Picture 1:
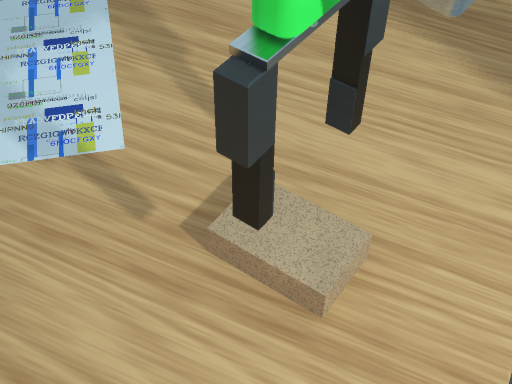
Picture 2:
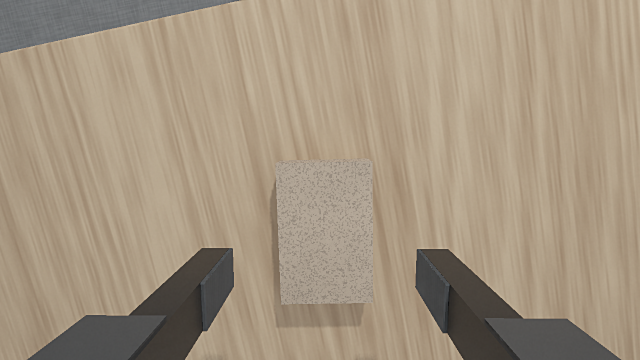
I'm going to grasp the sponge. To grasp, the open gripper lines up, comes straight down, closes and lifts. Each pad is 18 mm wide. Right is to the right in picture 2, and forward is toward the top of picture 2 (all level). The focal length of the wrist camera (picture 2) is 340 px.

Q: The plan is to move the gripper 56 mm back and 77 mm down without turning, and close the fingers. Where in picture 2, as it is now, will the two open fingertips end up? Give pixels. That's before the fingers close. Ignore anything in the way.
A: (266, 302) and (383, 302)

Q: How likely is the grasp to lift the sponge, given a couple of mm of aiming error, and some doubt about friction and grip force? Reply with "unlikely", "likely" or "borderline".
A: likely
